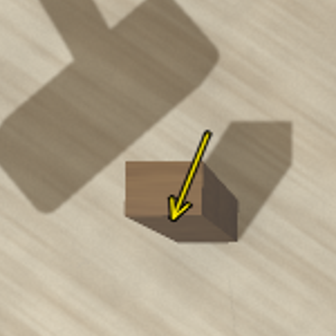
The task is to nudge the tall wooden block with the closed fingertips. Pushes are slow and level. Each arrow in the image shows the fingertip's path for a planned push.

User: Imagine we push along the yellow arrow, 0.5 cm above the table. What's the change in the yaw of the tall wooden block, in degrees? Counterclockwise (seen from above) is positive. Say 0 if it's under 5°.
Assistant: 37

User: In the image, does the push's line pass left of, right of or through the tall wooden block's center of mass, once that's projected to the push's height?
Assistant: Left of it

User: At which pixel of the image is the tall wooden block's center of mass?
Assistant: [188, 207]
